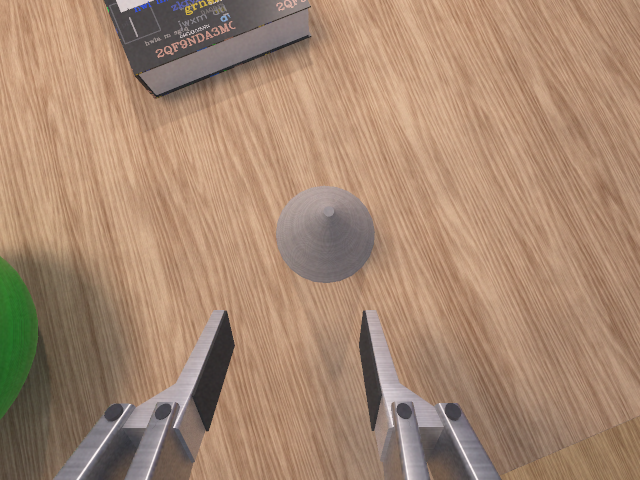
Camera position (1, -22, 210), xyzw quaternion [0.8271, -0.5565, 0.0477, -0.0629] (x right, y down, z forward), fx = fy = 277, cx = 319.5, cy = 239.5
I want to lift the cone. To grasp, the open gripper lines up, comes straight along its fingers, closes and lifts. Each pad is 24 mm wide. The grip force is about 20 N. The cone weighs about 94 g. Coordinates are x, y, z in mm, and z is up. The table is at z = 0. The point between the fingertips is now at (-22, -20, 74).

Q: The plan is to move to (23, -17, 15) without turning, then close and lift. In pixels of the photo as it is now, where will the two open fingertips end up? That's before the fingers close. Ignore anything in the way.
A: (279, 252) and (366, 252)

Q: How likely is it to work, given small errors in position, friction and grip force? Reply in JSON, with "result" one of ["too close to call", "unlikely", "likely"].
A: {"result": "unlikely"}

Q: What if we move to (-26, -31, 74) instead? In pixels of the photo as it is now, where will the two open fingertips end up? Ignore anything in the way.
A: (249, 345) and (379, 345)

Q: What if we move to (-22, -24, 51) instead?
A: (249, 324) and (359, 324)
